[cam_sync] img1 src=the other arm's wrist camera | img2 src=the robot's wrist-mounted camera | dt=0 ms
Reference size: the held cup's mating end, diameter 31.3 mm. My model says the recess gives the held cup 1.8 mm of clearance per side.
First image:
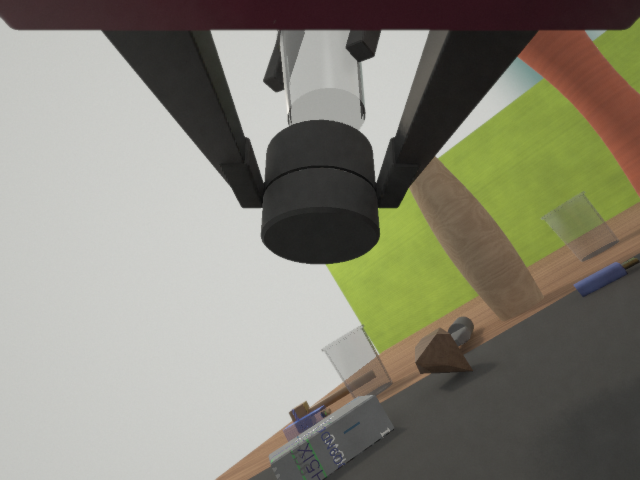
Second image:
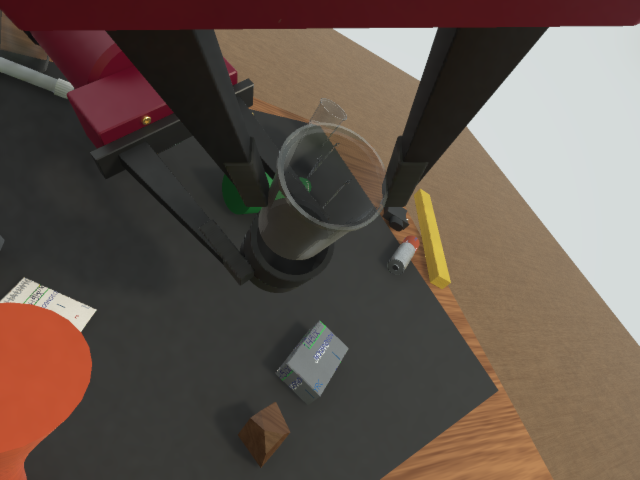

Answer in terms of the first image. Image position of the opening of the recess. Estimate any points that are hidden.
(319, 157)

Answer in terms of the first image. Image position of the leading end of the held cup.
(326, 118)

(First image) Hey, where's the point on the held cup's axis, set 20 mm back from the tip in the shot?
(323, 82)

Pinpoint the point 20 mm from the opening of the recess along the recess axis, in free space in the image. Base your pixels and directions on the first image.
(319, 118)

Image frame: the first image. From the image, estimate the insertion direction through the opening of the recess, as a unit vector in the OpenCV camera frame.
[0.01, 0.89, -0.46]

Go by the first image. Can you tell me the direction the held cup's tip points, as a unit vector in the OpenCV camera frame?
[0.06, 0.90, -0.44]

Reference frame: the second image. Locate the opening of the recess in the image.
(293, 238)

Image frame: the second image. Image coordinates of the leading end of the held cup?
(294, 225)

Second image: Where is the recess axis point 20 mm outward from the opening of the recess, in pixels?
(306, 225)

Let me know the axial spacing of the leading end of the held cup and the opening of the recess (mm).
17.0 mm

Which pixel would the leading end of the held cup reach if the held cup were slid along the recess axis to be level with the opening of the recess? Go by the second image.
(285, 236)

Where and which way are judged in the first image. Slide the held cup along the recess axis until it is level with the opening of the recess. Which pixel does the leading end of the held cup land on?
(327, 151)

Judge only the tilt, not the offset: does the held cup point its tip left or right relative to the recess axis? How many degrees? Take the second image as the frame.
left, 1°

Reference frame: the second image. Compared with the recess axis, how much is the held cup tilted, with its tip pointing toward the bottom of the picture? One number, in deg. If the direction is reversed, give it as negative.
3

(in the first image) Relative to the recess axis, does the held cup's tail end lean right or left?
left

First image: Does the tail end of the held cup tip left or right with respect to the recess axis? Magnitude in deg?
left, 3°
